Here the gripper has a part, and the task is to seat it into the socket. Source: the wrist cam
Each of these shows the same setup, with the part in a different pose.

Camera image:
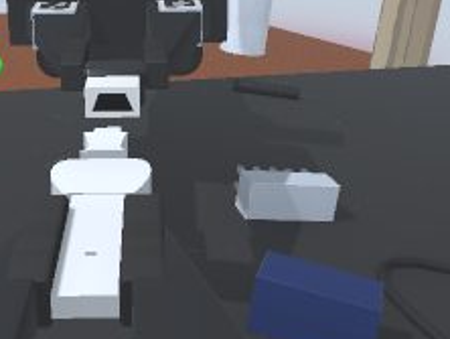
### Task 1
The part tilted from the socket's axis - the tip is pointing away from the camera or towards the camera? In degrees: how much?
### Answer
0°
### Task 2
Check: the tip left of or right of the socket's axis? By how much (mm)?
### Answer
0.0 mm
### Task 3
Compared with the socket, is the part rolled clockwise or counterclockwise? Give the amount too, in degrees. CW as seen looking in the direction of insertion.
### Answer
0°
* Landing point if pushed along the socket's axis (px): (112, 102)

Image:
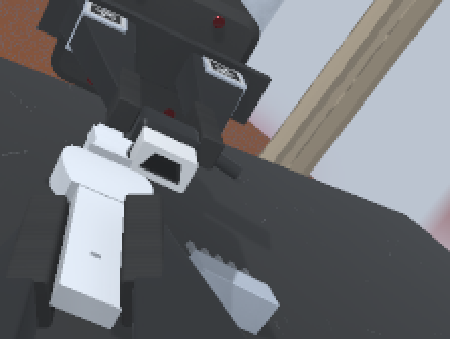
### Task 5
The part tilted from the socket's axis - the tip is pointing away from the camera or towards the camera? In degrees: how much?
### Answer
0°
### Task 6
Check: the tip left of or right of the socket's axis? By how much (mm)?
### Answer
Left, 14.4 mm
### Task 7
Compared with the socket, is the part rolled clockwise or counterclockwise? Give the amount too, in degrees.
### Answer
Counterclockwise, 1°
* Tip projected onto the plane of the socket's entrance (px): (108, 133)

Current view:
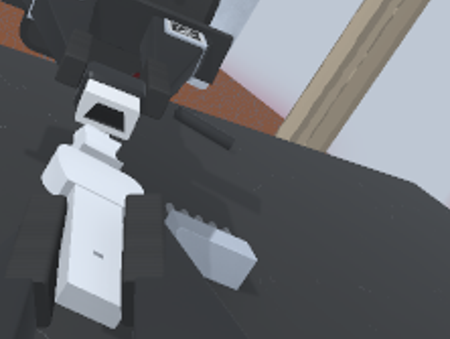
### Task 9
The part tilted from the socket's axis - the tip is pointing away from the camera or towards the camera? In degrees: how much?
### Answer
Away, 2°
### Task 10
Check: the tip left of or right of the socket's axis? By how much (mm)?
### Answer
Left, 2.4 mm
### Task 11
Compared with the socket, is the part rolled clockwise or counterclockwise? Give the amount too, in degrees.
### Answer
Clockwise, 8°
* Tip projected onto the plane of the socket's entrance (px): (97, 117)

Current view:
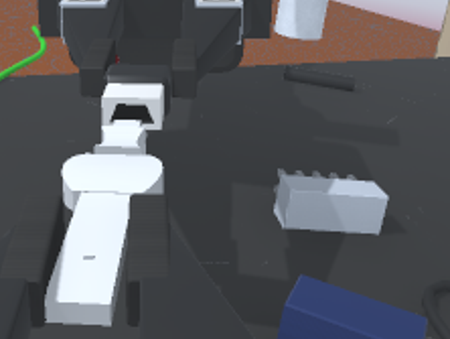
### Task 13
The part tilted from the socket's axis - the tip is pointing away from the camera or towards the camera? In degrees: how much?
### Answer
0°
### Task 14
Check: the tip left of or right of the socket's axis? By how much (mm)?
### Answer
0.0 mm
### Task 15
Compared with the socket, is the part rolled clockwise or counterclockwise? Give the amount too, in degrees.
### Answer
0°
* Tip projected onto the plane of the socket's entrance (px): (131, 113)

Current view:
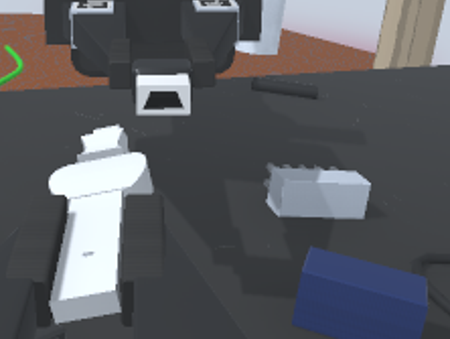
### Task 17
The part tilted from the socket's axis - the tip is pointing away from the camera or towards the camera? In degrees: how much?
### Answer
0°
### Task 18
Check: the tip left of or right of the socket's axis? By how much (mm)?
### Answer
Left, 14.8 mm
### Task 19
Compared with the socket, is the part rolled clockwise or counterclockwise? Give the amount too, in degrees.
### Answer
Counterclockwise, 11°
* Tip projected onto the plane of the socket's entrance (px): (112, 98)

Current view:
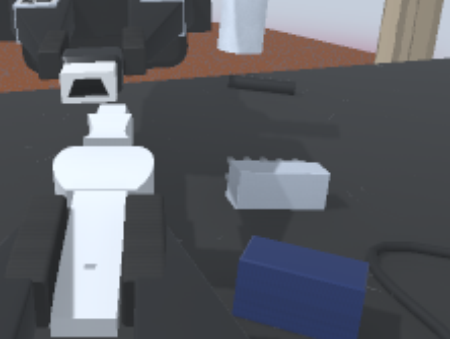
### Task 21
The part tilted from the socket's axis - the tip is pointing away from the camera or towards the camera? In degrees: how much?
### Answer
Towards, 10°
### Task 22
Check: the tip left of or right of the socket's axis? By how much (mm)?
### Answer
Right, 7.7 mm
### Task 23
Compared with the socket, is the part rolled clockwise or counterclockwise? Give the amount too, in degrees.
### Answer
Clockwise, 2°
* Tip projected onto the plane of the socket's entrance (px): (117, 80)

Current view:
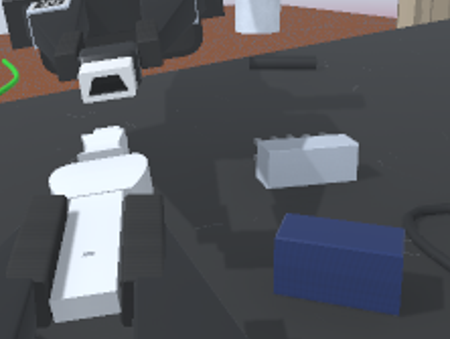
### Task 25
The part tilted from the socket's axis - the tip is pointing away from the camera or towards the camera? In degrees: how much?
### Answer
0°
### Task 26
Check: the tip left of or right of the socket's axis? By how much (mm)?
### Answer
Right, 2.2 mm
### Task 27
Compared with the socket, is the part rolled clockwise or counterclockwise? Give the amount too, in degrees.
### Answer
Counterclockwise, 1°
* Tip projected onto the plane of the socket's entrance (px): (112, 97)

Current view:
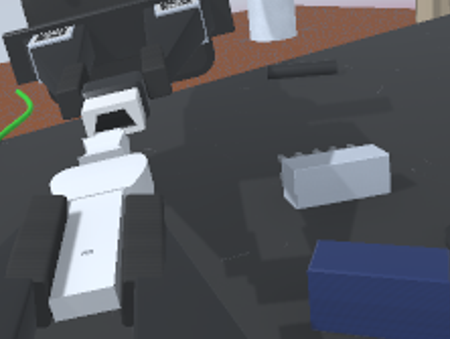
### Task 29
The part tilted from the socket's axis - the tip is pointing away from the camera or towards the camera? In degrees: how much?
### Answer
0°
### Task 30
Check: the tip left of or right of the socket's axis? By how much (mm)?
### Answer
Left, 0.1 mm
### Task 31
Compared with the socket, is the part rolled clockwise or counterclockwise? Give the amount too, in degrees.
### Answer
0°
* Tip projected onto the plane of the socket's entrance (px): (112, 120)
